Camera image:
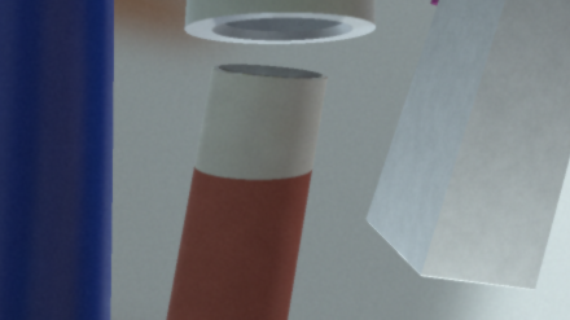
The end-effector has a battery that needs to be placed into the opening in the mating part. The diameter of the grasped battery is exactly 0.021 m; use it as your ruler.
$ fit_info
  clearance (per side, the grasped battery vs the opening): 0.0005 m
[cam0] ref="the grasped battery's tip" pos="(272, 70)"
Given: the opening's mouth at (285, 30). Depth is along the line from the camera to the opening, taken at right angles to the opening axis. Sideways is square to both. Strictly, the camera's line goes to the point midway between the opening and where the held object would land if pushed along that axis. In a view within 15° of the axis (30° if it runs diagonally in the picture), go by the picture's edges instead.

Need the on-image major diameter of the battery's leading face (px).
115

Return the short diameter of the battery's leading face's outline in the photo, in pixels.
11

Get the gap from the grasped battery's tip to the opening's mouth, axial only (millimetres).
7.4

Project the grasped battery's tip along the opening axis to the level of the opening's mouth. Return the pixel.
(273, 33)

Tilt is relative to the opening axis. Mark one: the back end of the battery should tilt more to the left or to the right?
right

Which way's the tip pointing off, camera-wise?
Toward the camera.

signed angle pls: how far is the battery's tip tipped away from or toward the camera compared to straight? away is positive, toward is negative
-13°

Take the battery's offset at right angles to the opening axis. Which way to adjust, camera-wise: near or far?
Near.
